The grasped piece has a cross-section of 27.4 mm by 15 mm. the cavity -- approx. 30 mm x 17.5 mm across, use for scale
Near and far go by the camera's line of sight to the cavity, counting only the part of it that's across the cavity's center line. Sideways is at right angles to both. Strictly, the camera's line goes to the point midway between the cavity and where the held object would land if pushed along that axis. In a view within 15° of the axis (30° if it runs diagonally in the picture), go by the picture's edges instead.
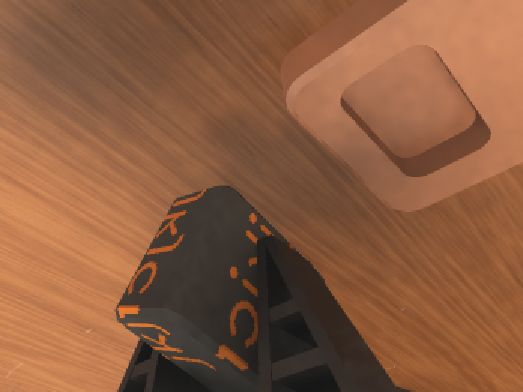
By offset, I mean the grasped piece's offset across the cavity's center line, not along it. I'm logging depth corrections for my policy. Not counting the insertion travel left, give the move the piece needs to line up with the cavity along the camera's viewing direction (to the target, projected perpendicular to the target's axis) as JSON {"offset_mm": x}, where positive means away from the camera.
{"offset_mm": -2.7}
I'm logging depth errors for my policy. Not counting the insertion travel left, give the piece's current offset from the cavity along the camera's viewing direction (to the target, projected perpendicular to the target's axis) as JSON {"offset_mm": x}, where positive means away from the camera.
{"offset_mm": 2.7}
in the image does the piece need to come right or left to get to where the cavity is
right
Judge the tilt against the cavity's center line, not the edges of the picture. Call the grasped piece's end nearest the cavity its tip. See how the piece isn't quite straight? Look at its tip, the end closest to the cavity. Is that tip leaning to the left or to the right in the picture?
Right
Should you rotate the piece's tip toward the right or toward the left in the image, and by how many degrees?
Toward the left, 20.6°
